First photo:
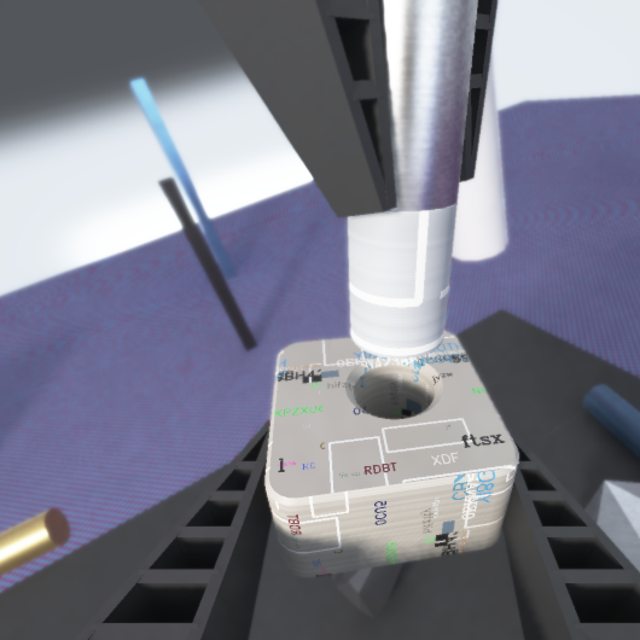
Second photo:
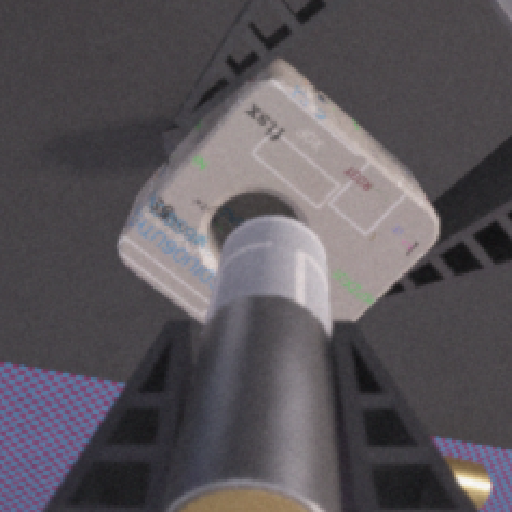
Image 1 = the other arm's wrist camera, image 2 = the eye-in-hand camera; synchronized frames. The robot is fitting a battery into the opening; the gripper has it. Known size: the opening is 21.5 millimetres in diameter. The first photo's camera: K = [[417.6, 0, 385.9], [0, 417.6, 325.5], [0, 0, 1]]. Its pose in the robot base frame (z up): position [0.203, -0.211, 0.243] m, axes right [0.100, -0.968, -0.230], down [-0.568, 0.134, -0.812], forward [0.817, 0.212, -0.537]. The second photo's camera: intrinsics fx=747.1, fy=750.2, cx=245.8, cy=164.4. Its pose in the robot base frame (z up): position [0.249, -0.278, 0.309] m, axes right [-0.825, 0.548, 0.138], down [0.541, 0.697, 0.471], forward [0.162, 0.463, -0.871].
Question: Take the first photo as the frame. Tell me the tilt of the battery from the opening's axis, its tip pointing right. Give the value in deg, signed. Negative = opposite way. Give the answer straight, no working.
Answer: -1
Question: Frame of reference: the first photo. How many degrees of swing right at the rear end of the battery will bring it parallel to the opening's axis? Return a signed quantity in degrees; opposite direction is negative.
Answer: -1
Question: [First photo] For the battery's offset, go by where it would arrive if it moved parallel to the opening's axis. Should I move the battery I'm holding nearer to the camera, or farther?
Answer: I should move it farther.
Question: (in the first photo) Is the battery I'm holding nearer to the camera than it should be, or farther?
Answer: It's nearer than it should be.
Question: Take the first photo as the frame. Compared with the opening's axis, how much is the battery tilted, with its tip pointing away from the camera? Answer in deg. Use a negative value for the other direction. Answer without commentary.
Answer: -3
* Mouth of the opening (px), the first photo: (394, 384)
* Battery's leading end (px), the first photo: (397, 334)
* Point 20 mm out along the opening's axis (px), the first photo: (394, 319)
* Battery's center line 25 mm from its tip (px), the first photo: (401, 224)
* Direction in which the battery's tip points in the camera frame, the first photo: [-0.02, 0.87, 0.49]
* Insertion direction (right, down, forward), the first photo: [0.00, 0.84, 0.54]
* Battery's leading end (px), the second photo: (273, 263)
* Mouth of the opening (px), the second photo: (254, 240)
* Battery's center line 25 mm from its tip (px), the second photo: (267, 333)
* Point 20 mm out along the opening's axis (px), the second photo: (253, 282)
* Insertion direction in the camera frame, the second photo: [0.02, -0.32, 0.95]
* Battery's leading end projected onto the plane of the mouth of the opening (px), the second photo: (271, 224)
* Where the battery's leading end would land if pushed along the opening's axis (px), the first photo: (396, 398)
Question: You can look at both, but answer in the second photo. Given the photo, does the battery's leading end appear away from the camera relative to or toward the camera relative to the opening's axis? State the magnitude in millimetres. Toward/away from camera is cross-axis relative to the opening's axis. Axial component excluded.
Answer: 4 mm toward
